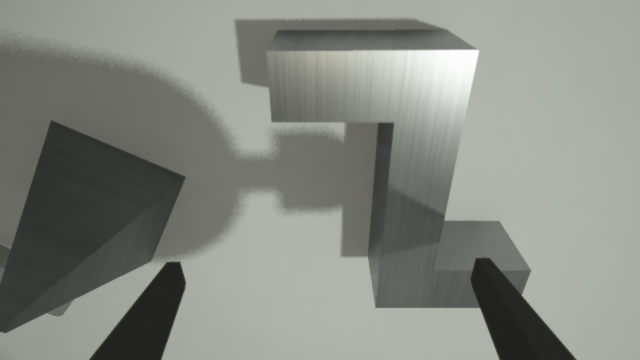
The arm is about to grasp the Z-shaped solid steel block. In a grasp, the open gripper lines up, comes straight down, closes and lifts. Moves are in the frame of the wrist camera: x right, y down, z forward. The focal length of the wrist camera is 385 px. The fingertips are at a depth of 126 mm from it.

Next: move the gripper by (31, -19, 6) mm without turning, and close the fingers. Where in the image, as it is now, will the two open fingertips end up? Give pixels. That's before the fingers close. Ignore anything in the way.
(278, 212) and (555, 208)

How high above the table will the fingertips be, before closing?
36 mm

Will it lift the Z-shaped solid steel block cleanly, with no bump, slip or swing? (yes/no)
no
